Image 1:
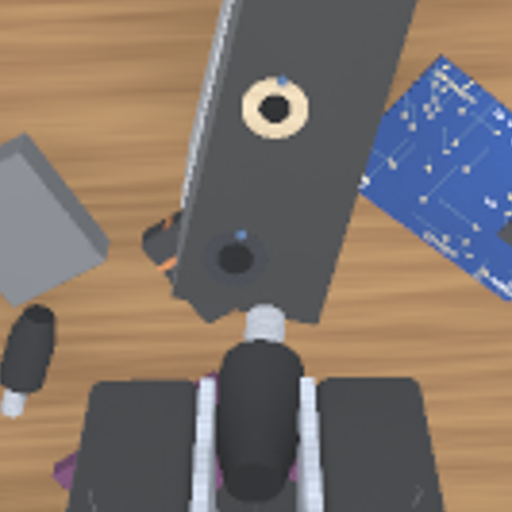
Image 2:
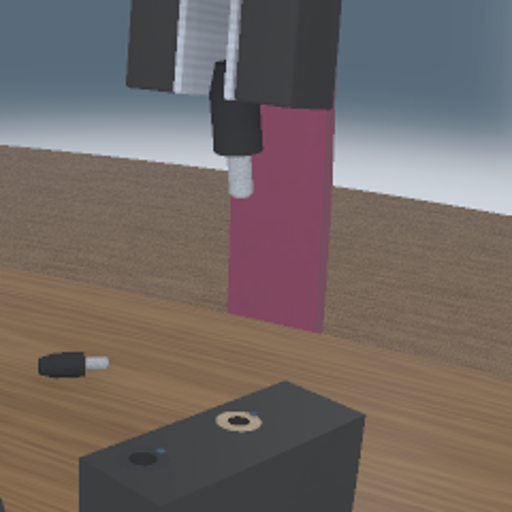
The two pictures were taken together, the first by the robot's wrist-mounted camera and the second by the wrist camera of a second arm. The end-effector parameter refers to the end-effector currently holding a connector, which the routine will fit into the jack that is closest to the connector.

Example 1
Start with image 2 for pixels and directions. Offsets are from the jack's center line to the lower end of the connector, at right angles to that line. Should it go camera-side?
No.
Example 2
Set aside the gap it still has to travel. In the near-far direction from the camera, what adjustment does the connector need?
Move it farther from the camera.
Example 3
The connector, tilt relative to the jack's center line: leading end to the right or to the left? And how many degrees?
Right, 5°
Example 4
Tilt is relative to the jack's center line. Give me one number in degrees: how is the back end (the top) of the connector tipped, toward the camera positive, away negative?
+5°
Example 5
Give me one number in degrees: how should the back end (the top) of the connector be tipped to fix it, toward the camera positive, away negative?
-5°
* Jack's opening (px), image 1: (275, 108)
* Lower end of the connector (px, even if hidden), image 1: (265, 315)
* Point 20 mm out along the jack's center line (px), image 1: (273, 163)
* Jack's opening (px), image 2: (238, 421)
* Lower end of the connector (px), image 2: (241, 195)
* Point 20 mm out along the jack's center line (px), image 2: (243, 348)
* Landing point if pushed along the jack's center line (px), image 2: (230, 425)
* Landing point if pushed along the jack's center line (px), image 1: (272, 125)
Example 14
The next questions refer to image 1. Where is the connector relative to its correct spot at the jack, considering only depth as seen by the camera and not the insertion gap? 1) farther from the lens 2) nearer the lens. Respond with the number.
1
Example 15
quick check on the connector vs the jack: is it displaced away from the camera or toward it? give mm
away from the camera, 3.3 mm
